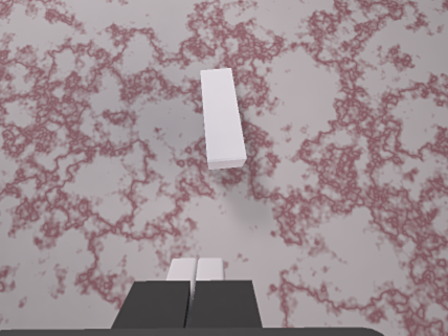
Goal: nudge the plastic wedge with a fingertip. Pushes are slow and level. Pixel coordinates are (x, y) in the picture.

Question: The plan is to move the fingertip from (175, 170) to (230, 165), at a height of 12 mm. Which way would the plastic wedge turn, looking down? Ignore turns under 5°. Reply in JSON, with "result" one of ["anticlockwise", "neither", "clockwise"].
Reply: {"result": "anticlockwise"}
